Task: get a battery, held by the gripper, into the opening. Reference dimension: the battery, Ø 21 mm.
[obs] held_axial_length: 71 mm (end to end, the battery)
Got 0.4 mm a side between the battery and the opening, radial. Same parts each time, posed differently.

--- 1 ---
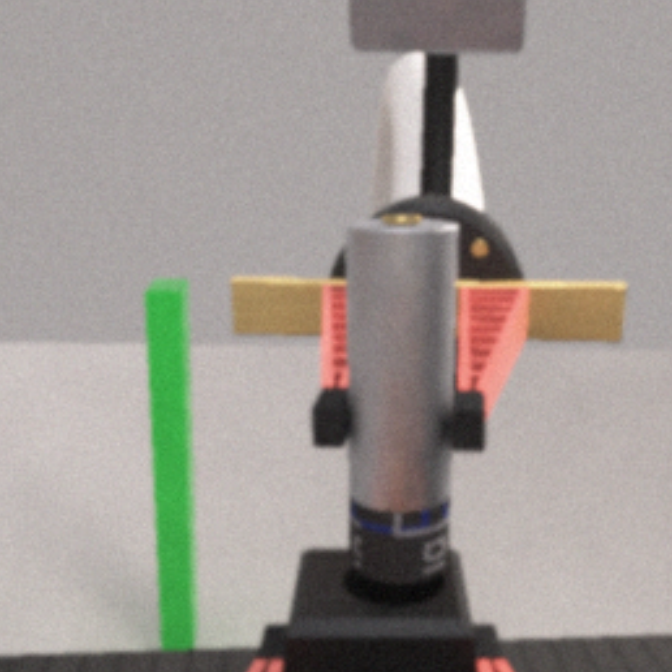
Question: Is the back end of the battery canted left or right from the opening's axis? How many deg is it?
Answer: 0°
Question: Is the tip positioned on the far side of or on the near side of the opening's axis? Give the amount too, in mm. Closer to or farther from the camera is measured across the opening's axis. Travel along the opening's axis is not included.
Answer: 2 mm to the far side
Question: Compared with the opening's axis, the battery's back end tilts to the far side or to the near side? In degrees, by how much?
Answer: 0°
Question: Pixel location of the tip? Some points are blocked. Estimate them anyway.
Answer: (399, 560)
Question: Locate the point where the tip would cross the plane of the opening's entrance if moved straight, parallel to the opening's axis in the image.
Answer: (398, 576)

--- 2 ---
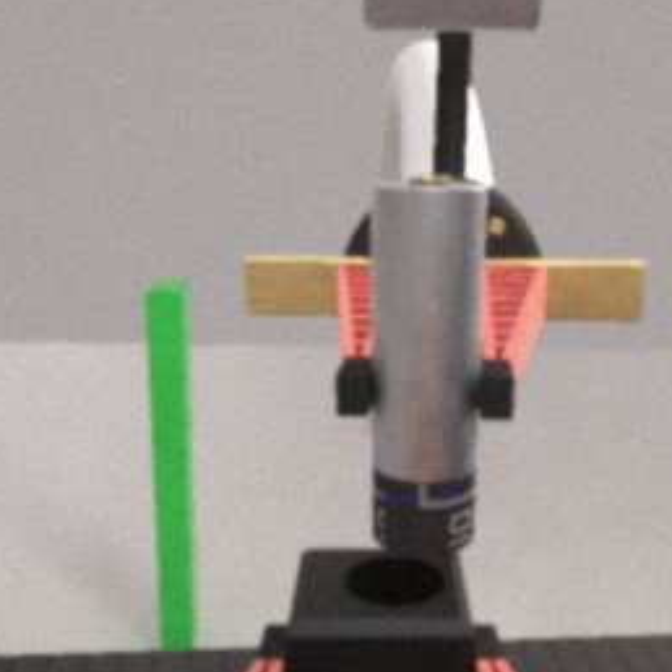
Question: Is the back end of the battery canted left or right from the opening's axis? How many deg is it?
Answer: 0°
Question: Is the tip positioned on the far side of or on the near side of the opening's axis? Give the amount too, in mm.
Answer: 0 mm
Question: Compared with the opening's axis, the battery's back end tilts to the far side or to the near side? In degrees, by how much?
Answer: 0°
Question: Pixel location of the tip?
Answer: (422, 534)
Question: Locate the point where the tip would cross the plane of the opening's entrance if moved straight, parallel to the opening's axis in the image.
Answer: (421, 581)

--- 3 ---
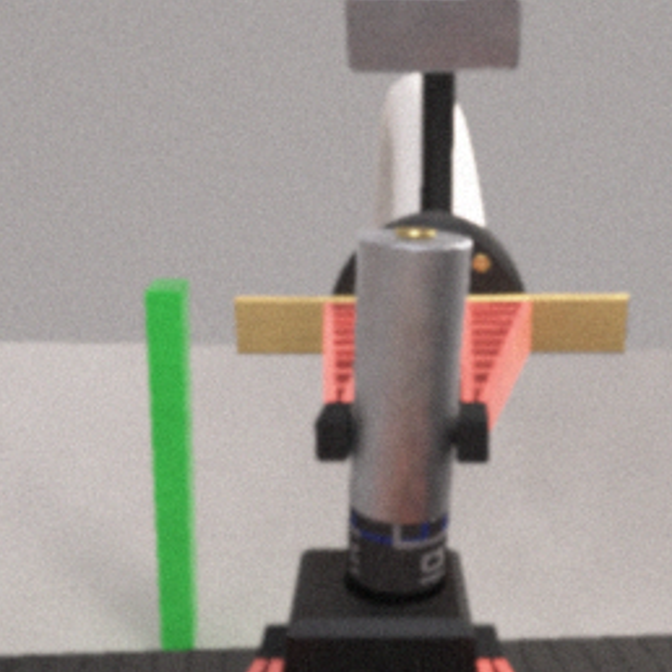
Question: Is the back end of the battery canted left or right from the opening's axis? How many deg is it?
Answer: 3° right
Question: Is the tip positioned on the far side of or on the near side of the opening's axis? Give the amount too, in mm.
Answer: 2 mm to the far side
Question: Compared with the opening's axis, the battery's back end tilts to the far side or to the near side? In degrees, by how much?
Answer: 2° to the near side
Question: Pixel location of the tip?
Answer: (395, 568)
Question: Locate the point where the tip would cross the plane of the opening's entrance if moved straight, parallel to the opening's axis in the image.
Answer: (395, 575)

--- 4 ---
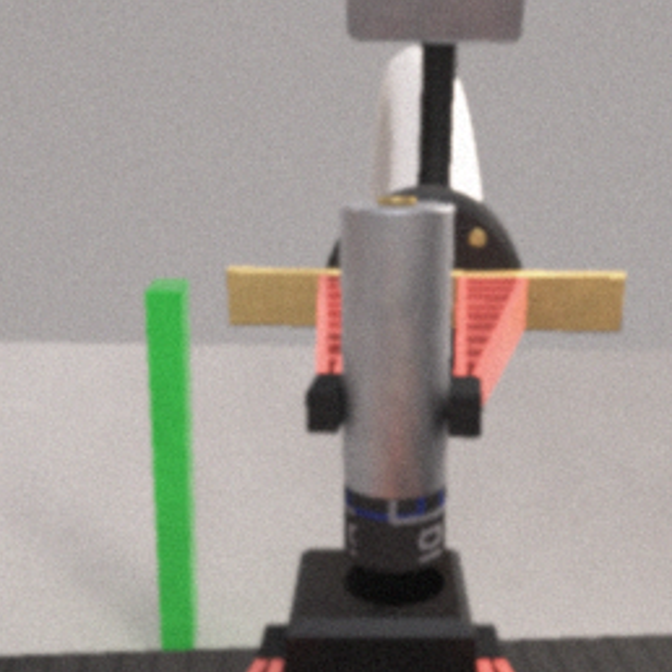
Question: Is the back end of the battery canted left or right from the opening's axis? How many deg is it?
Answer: 0°
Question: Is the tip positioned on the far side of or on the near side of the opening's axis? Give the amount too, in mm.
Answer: 0 mm
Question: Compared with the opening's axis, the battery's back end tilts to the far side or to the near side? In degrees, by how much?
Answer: 0°
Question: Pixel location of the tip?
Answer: (394, 549)
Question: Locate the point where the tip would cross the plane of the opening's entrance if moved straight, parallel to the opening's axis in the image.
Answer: (394, 580)

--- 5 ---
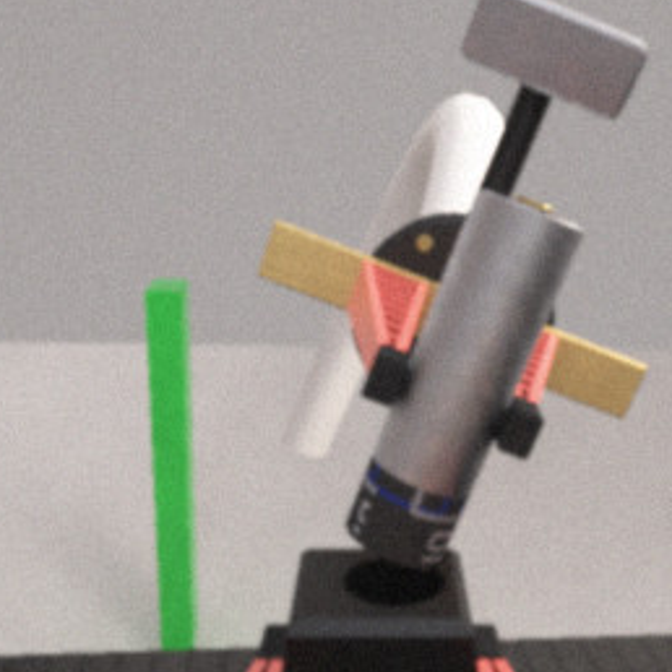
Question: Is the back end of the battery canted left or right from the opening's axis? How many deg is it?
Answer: 21° right
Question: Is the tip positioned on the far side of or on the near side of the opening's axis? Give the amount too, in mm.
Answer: 5 mm to the near side
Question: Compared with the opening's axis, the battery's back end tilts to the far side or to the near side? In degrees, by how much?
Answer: 3° to the far side
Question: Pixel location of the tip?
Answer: (392, 542)
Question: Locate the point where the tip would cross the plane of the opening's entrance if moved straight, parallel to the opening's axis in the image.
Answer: (392, 591)

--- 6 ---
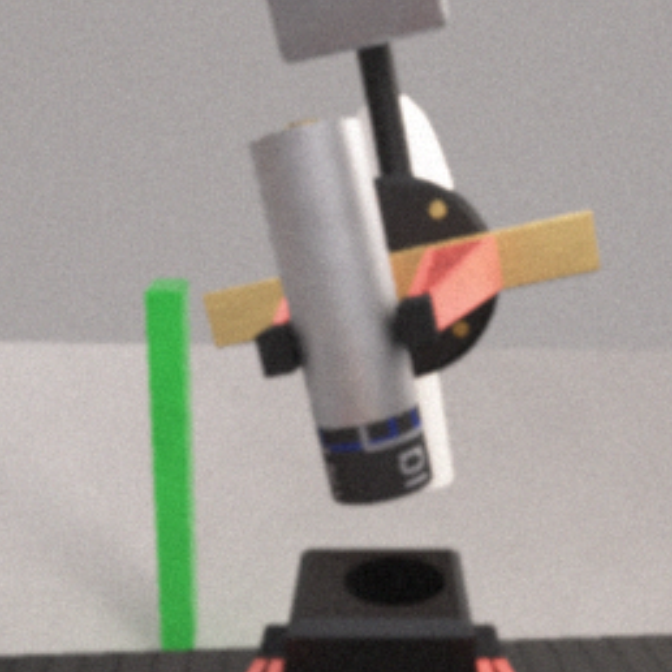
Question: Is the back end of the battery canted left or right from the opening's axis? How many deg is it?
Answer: 12° left
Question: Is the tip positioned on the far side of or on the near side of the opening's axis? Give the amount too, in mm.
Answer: 1 mm to the near side
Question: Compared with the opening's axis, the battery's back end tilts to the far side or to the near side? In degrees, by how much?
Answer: 5° to the far side
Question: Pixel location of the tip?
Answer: (383, 487)
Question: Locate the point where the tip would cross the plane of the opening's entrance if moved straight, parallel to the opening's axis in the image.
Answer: (383, 583)
